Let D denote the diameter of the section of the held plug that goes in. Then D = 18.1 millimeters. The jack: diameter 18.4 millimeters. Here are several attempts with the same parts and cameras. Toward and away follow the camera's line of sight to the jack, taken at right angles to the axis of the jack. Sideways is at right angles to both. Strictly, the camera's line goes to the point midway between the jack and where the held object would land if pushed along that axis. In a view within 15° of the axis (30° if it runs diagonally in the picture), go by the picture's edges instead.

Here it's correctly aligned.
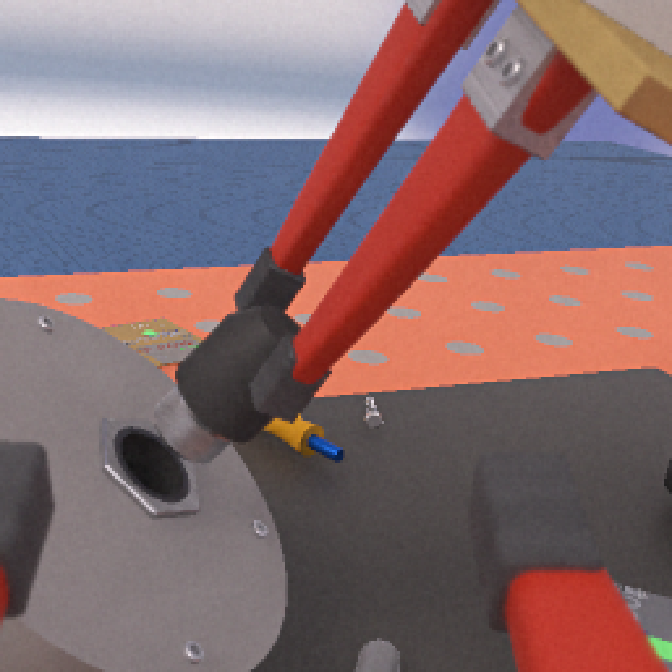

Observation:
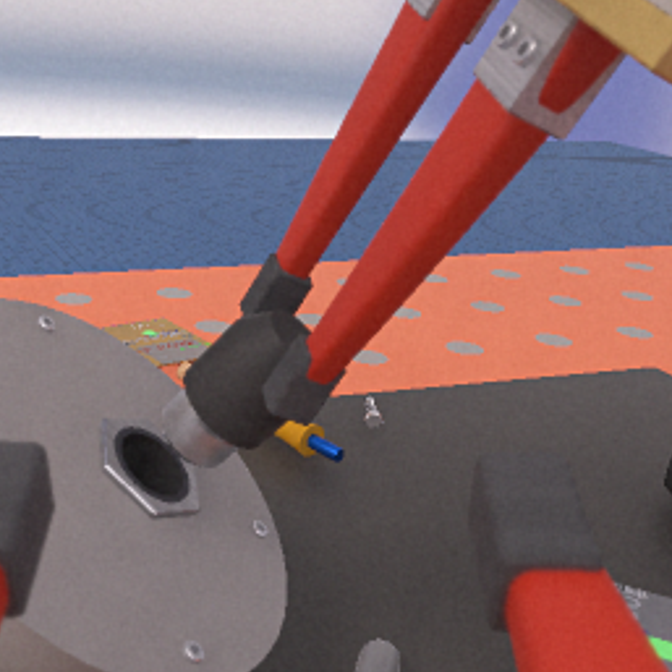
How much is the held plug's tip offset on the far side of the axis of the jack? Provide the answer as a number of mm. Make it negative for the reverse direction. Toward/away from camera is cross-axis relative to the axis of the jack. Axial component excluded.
-2.4
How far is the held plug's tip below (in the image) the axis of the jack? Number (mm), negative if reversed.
1.7
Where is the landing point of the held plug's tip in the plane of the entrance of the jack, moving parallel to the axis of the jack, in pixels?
(153, 473)

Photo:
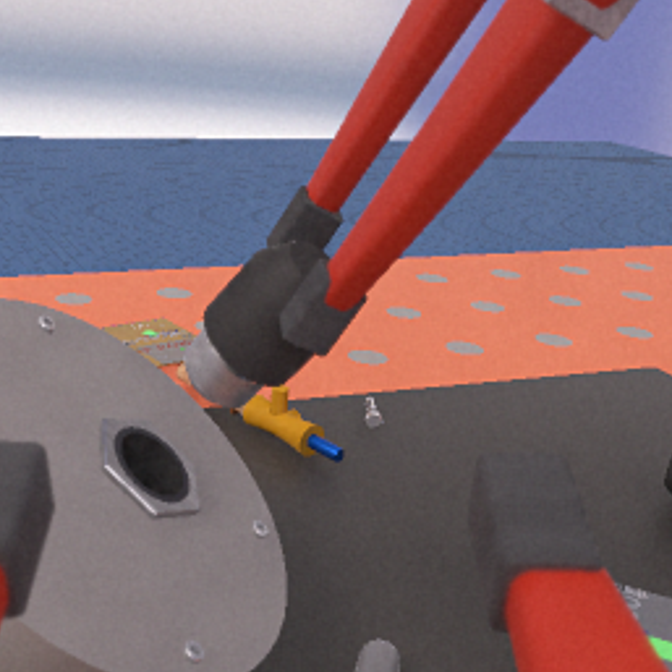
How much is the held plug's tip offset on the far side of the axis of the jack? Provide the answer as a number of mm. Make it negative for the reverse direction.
-2.6
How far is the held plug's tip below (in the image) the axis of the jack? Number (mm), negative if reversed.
-4.0
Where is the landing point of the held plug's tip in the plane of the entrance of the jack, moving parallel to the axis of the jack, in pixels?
(136, 456)

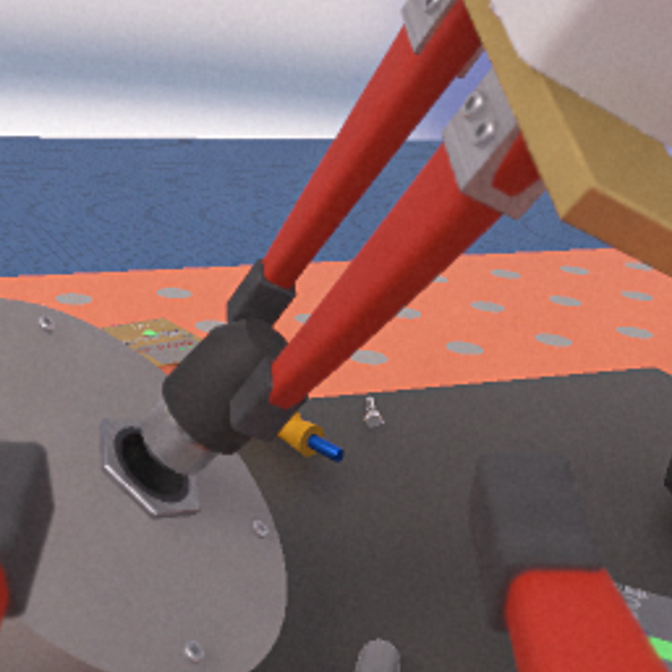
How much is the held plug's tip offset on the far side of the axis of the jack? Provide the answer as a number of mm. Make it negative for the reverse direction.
0.0
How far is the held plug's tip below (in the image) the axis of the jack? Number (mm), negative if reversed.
-0.1
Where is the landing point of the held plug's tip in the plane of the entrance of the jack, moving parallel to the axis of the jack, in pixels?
(152, 464)

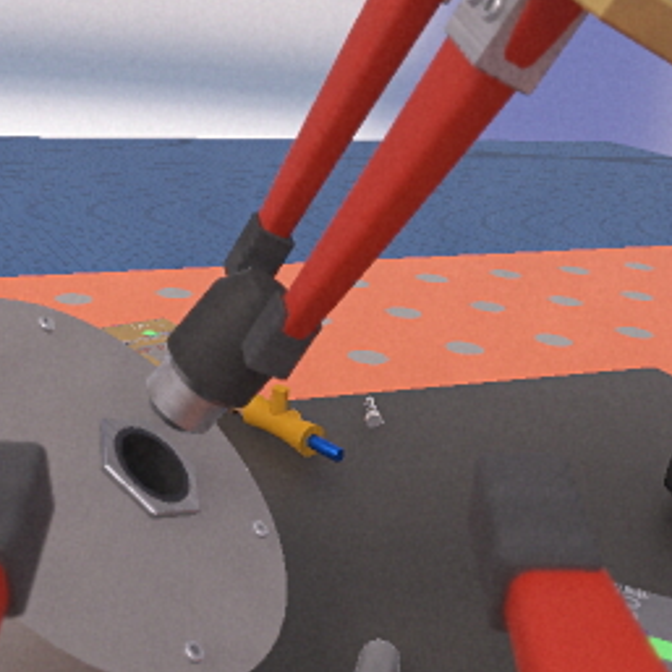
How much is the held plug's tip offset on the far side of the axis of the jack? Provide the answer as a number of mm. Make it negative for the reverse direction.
-0.4
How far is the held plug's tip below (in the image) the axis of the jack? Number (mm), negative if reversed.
-5.5
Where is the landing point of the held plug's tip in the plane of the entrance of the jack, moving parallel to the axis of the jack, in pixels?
(135, 448)

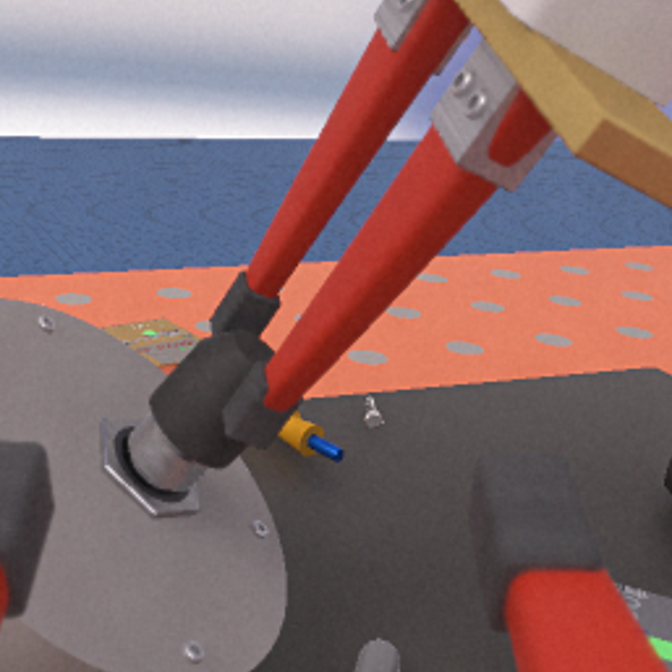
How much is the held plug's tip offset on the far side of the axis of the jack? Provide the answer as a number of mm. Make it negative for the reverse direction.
-6.3
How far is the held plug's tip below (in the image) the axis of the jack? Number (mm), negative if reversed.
0.8
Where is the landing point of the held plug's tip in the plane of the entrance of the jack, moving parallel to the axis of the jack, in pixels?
(144, 476)

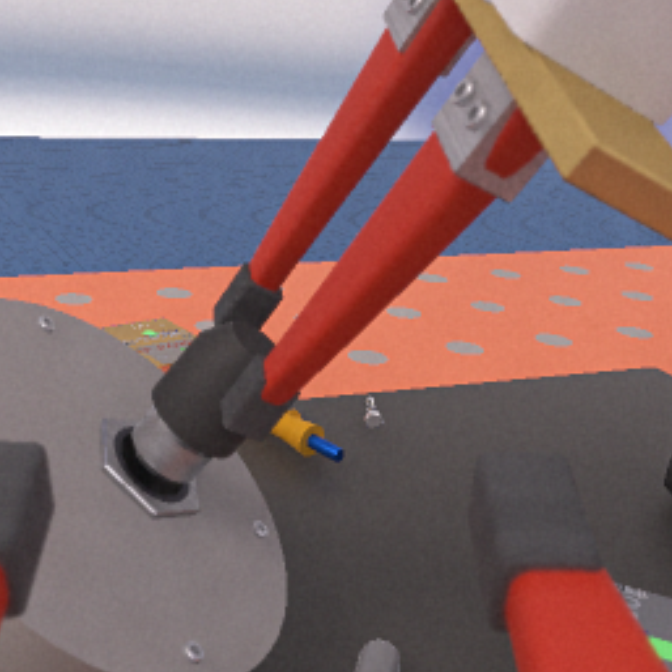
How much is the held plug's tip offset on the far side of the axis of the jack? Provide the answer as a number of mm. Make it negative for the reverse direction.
-2.4
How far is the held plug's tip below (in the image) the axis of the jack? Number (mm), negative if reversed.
0.2
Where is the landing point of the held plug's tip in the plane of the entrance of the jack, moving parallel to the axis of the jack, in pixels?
(149, 468)

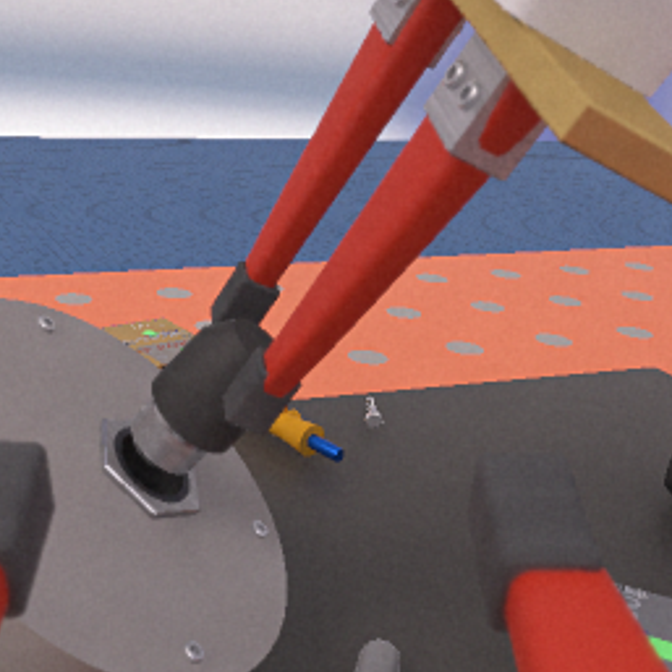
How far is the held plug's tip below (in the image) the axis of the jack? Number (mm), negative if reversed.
-1.9
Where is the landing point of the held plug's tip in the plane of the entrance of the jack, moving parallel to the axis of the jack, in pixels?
(147, 457)
